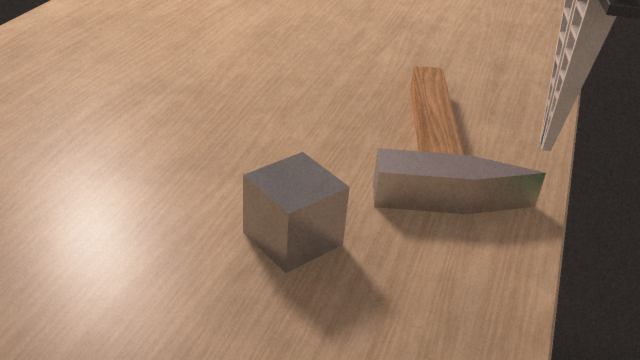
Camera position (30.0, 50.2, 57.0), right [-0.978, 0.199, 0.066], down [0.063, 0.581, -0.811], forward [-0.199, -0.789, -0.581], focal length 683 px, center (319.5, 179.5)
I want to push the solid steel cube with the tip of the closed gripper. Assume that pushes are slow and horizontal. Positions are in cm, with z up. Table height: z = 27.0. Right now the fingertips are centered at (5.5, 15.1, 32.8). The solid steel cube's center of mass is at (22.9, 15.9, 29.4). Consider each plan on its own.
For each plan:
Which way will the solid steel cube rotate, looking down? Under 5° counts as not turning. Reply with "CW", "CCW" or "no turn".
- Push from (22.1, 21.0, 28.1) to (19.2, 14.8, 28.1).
CCW
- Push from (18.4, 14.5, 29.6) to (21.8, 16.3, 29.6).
CW
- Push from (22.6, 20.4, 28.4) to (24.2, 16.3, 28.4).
CW
